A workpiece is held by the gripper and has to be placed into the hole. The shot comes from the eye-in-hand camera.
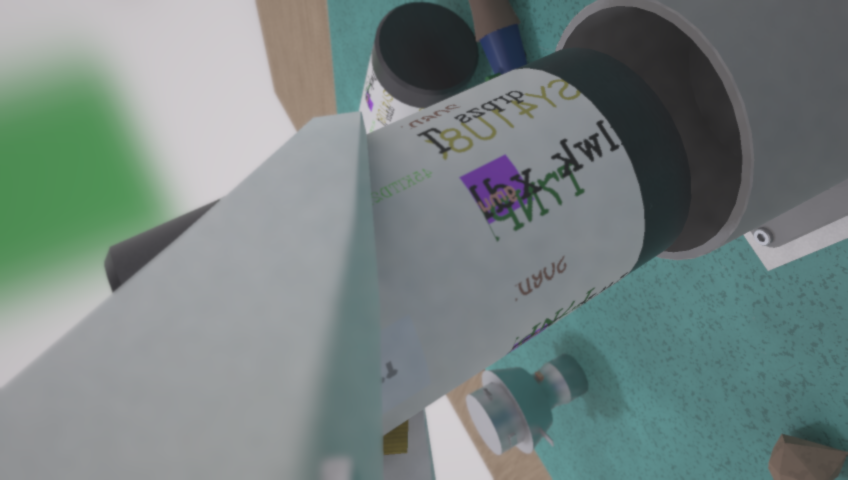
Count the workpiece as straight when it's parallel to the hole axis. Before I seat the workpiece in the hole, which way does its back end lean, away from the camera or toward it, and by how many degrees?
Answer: Toward the camera, by 4 degrees.

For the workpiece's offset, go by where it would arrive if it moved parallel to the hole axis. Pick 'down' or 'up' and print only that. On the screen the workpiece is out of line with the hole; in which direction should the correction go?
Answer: up

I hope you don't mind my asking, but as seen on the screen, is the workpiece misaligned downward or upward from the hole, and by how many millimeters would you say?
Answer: Downward, 1.4 mm

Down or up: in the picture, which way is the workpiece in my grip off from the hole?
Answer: down

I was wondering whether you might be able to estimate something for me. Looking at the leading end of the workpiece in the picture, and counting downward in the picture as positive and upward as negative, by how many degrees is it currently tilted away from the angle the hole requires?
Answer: -4°

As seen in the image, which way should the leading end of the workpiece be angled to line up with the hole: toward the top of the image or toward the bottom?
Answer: bottom

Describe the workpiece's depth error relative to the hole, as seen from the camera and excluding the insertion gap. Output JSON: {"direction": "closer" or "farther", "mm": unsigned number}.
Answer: {"direction": "farther", "mm": 4.5}

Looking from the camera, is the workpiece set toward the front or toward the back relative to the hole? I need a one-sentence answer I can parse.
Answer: It is set toward the back.
